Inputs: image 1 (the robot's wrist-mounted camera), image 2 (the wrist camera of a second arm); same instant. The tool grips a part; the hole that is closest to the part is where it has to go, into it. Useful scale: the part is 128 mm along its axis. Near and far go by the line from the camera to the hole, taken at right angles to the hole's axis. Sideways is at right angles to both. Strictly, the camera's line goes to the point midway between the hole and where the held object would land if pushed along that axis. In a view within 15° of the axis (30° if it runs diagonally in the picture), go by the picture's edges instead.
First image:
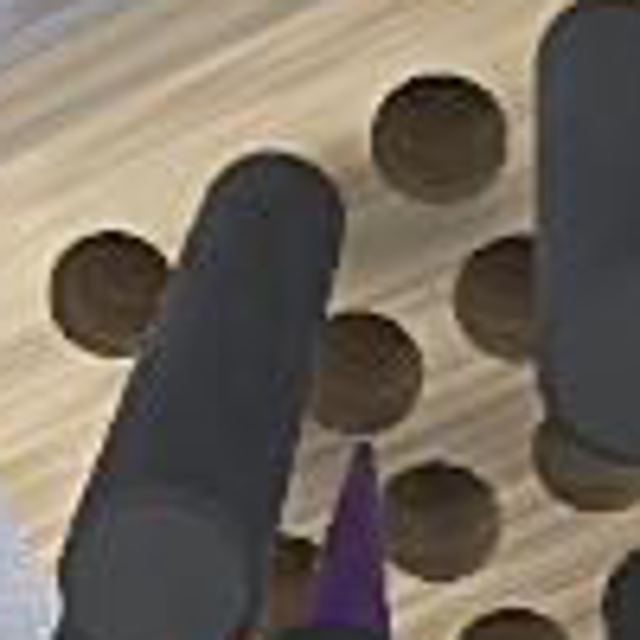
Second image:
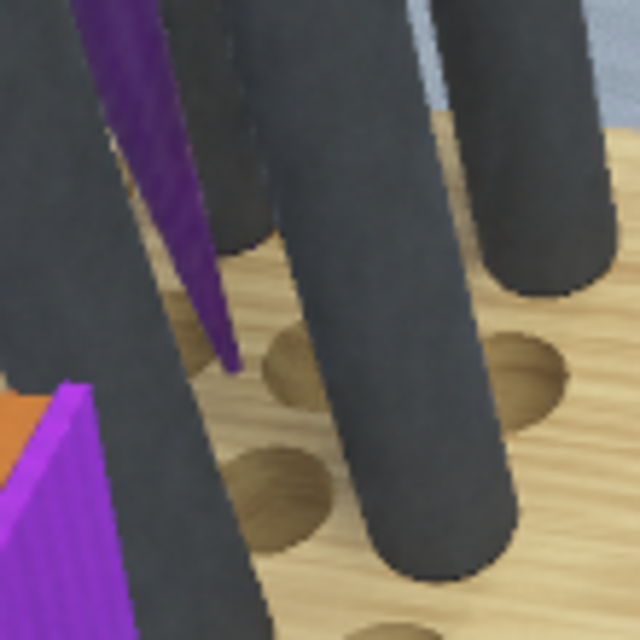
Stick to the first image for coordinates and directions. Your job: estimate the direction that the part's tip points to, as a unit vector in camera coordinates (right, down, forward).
[-0.03, -0.45, 0.89]
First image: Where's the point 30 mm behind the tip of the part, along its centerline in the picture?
[347, 589]
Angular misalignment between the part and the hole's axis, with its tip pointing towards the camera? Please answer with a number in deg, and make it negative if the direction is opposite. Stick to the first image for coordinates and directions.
-1.4
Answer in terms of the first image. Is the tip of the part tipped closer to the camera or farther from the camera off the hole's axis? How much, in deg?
farther, 1.4°
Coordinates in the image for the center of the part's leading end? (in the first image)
[364, 450]
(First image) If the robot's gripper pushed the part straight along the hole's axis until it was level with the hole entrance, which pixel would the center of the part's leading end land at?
[373, 391]
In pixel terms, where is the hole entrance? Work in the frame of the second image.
[266, 500]
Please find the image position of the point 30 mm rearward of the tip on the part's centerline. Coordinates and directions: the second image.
[141, 105]
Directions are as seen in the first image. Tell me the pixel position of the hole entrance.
[357, 373]
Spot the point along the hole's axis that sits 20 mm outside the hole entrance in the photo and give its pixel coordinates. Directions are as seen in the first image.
[342, 455]
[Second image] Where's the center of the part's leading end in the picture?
[233, 368]
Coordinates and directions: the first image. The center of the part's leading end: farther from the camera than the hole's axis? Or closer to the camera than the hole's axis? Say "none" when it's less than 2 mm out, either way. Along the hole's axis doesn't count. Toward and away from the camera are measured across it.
none
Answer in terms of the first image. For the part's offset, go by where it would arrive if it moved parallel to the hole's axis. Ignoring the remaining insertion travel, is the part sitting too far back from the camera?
Yes.
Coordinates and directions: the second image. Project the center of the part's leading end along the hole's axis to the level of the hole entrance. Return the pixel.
[269, 479]
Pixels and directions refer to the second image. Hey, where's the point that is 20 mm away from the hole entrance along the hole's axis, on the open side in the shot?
[215, 343]
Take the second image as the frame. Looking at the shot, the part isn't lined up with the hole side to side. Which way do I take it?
Left
